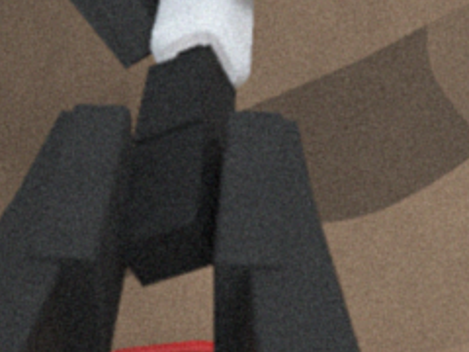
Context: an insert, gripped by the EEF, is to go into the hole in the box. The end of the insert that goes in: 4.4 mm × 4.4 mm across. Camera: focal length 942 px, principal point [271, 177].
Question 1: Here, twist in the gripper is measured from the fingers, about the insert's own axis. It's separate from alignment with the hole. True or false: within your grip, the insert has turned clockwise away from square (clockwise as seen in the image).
False
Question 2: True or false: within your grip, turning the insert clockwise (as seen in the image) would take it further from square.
False
